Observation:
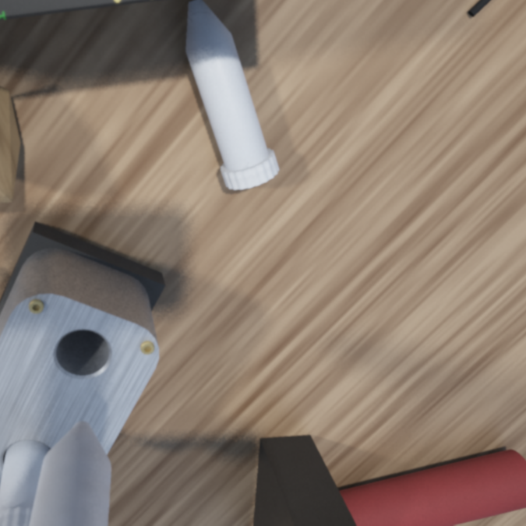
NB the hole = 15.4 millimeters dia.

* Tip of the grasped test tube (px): (82, 427)
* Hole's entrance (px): (82, 354)
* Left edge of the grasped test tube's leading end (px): (74, 427)
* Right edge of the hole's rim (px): (109, 354)
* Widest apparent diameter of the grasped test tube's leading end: 16 px
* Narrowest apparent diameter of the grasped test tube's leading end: 13 px
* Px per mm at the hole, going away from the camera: 3.0
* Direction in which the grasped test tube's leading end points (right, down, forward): [0.00, -0.35, 0.94]

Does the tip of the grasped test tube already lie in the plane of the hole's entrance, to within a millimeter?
No
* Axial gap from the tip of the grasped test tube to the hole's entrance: 38.3 mm
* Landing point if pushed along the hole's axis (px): (83, 336)
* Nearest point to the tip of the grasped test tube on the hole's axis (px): (81, 448)
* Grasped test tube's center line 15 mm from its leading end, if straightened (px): (82, 477)

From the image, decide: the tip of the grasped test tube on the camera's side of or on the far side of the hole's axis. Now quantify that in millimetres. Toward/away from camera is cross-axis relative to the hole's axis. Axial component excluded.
5.9 mm to the camera's side

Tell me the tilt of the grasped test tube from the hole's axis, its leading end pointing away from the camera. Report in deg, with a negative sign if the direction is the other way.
+0.6

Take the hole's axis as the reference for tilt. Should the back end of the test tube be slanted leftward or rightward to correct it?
It should be slanted rightward.

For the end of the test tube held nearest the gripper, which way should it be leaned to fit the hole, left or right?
right
